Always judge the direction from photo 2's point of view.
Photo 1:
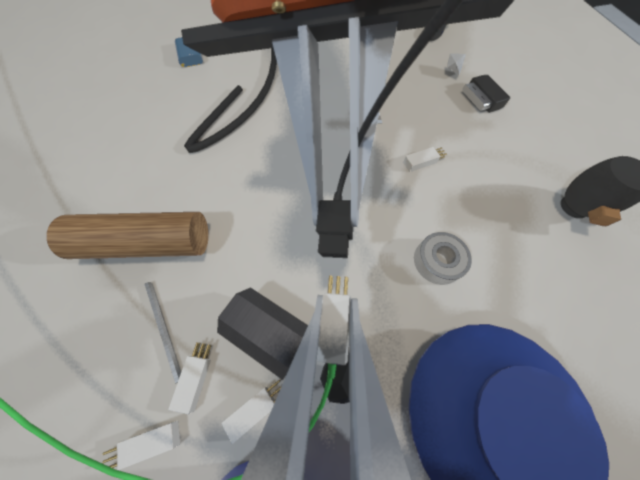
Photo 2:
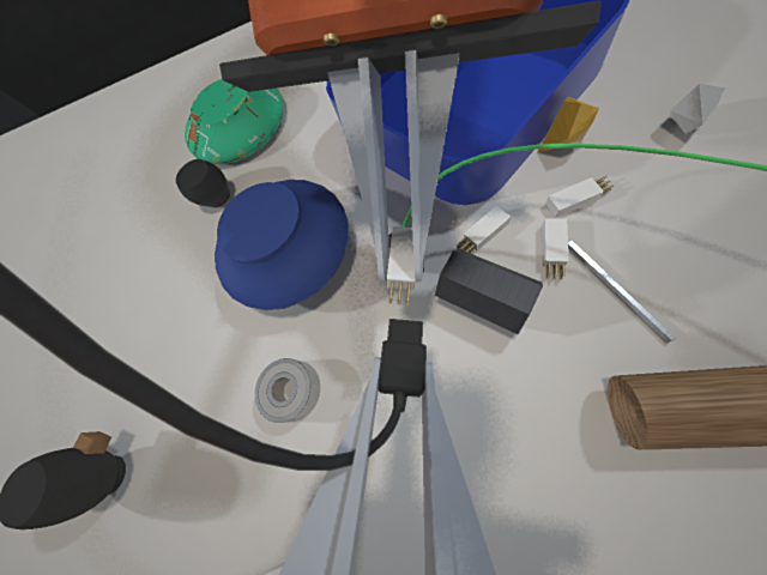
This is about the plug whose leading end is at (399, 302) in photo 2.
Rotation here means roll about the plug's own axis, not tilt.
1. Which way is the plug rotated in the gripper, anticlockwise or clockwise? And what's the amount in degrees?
Clockwise, 11°
